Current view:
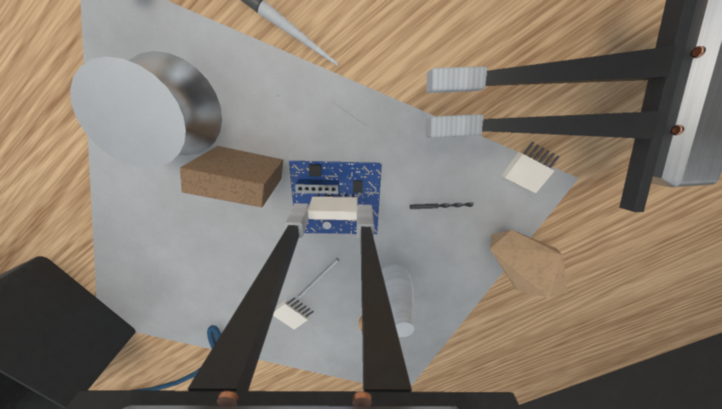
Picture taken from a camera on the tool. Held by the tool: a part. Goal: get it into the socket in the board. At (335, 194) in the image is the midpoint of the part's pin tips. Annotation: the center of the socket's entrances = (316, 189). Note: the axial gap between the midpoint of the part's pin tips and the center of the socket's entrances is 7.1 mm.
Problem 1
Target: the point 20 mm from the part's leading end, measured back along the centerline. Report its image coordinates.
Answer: (333, 206)
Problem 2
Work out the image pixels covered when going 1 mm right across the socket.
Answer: 1.3
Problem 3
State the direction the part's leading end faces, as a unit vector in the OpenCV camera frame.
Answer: [-0.01, -0.46, 0.89]
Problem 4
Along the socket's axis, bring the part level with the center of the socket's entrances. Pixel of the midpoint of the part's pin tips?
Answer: (336, 190)
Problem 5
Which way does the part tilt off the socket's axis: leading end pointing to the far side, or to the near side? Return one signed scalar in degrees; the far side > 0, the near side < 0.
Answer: 0
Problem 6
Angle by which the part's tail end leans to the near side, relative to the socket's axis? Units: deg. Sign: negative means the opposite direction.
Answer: 0
